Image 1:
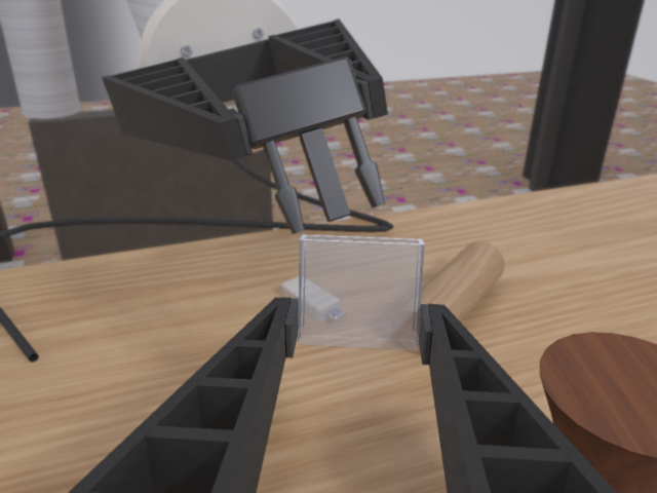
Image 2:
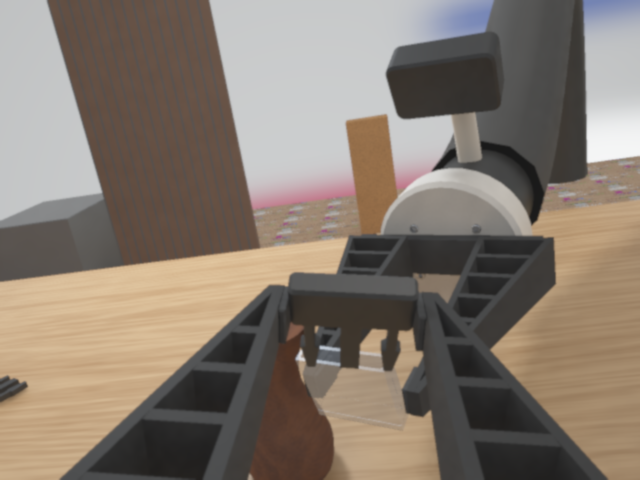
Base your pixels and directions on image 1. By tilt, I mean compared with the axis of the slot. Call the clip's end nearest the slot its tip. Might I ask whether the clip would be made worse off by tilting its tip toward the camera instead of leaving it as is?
Yes
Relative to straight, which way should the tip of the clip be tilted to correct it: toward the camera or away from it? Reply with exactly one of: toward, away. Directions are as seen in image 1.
away
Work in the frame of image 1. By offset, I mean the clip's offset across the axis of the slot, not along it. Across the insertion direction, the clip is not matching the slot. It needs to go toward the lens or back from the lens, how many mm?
Toward the lens, 5.8 mm.
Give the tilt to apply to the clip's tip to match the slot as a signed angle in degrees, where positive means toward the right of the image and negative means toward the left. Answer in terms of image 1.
-20°
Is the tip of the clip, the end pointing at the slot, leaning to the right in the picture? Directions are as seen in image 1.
Yes
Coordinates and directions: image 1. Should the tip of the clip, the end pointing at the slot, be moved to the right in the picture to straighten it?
No
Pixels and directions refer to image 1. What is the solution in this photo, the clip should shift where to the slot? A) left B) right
B
